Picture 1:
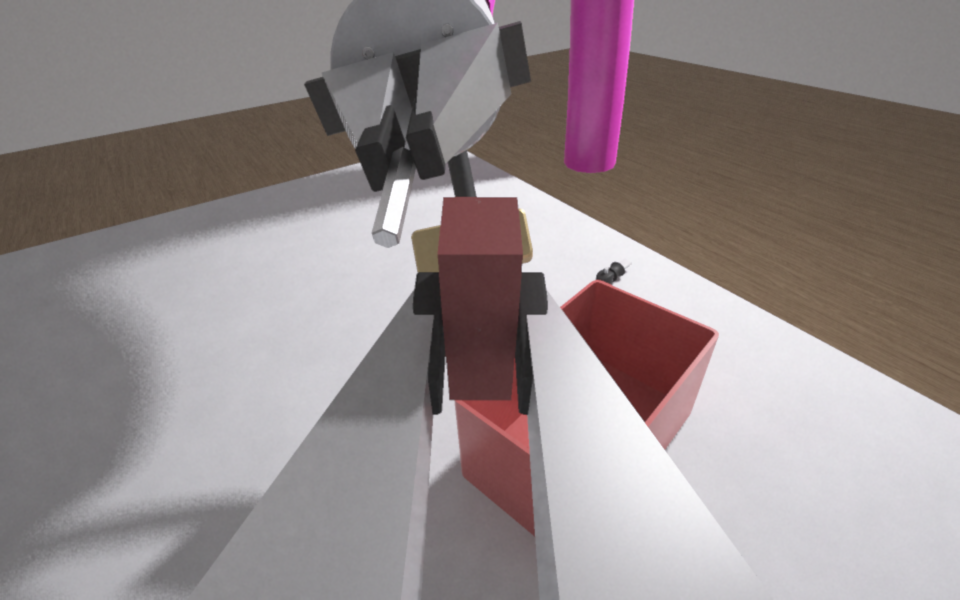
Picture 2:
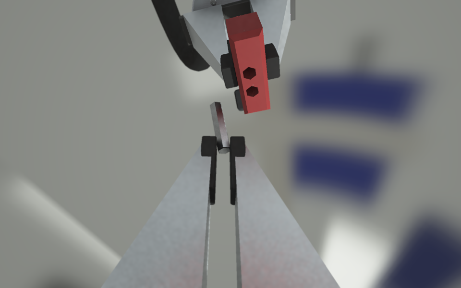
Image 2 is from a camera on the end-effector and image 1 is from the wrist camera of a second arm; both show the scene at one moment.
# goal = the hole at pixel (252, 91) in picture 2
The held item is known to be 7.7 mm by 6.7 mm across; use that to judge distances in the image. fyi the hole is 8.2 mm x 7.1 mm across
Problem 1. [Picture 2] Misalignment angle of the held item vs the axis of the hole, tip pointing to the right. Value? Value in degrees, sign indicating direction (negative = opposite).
-5
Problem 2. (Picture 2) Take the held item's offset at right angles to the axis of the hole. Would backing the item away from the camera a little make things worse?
Yes
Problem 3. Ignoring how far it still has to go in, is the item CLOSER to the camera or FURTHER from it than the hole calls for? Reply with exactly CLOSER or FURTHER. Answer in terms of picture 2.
FURTHER
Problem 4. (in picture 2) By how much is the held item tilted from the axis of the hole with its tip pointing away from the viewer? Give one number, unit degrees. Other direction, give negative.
-10
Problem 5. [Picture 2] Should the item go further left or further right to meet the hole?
right
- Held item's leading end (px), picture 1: (385,239)
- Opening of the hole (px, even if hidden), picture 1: (475,252)
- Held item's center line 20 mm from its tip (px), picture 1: (398,187)
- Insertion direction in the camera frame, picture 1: [0.00, 0.71, -0.71]
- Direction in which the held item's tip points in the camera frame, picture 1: [-0.07, 0.82, -0.56]
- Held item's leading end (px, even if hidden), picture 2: (215,105)
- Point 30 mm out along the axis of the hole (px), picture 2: (260,126)
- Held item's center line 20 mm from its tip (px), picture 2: (220,131)
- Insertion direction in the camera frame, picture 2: [-0.07, -0.75, 0.66]
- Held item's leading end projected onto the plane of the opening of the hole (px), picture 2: (215,104)
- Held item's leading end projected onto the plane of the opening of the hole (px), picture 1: (384,241)
